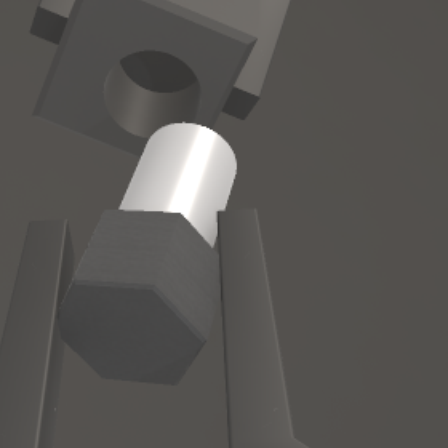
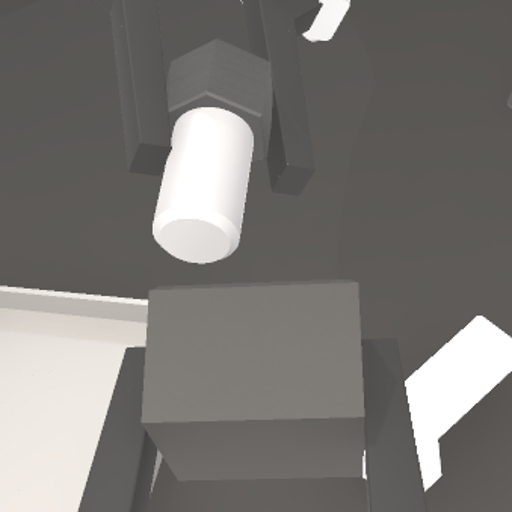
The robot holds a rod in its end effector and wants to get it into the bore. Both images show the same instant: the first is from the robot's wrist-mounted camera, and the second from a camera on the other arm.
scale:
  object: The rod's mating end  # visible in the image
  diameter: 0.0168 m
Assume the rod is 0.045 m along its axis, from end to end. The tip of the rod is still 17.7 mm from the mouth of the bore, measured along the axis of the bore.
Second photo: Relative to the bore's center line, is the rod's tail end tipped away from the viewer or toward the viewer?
Away
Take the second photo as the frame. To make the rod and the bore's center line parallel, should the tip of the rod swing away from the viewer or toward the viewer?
Away
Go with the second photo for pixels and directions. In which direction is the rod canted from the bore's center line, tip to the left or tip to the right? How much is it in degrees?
Left, 6.3 deg
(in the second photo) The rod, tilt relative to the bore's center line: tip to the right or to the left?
Left
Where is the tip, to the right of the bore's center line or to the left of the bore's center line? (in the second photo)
Left
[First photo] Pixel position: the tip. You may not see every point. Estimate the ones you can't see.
[192, 155]
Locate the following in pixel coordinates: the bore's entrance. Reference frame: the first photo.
[152, 95]
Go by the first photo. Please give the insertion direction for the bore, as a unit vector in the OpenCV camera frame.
[0.13, -0.52, 0.84]
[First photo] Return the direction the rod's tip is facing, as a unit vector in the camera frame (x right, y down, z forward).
[0.27, -0.61, 0.74]
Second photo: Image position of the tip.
[194, 241]
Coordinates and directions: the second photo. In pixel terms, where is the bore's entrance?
[244, 326]
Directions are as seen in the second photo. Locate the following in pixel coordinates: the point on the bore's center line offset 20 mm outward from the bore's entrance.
[245, 231]
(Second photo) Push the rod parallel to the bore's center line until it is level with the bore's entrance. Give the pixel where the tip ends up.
[191, 326]
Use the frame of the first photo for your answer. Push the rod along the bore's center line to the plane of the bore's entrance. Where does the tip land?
[199, 109]
